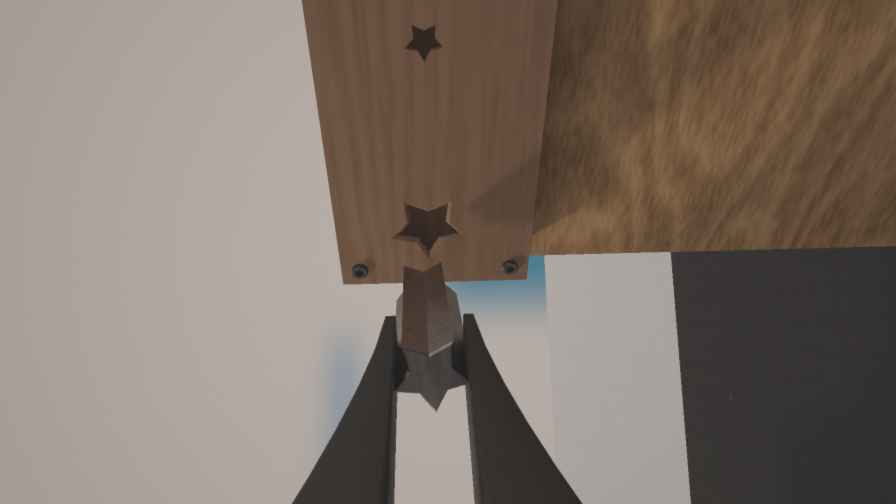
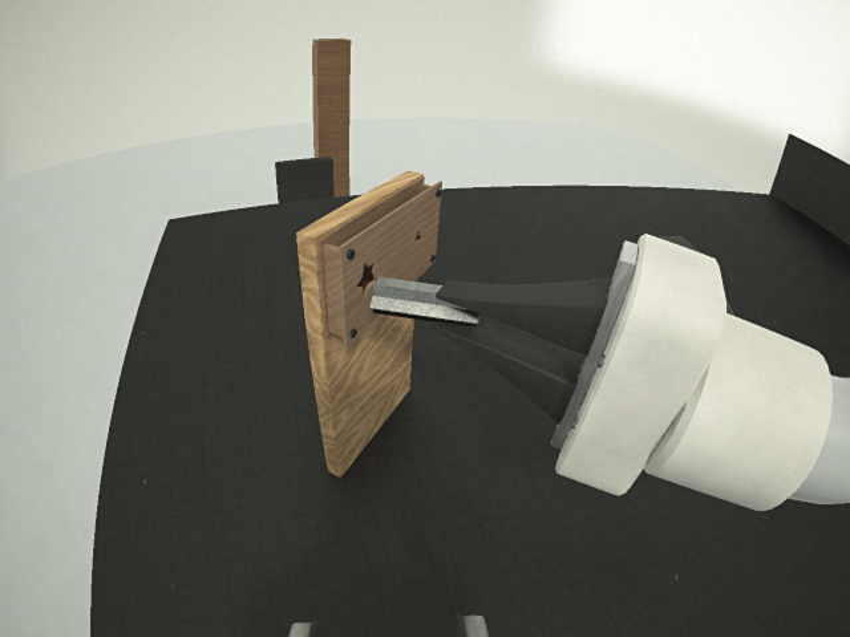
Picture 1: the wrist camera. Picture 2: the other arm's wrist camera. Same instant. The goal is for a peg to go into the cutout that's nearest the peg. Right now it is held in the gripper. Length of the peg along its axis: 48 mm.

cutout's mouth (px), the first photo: (428, 228)
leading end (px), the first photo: (425, 287)
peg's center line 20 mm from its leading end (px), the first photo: (427, 317)
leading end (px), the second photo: (373, 295)
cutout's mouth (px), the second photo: (368, 278)
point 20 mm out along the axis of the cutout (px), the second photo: (404, 290)
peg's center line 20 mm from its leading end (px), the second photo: (417, 301)
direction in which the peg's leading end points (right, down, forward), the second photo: [-0.99, -0.14, 0.05]
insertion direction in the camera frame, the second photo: [-0.89, -0.32, 0.33]
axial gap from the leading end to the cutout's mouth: 10.9 mm
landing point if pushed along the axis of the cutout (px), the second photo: (353, 287)
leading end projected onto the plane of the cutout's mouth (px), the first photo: (424, 262)

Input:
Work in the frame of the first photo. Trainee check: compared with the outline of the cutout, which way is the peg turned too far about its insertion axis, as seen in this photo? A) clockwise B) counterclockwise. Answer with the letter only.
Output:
B

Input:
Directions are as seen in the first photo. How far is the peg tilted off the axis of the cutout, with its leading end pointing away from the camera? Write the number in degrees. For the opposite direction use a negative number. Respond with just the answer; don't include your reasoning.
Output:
20

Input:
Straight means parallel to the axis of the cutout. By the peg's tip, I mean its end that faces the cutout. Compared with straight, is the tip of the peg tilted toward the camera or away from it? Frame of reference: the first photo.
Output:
The tip is tilted 20° away from the camera.

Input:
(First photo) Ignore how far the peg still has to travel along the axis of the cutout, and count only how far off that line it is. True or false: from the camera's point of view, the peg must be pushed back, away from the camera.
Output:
False

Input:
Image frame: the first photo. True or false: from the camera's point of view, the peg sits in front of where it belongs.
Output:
False
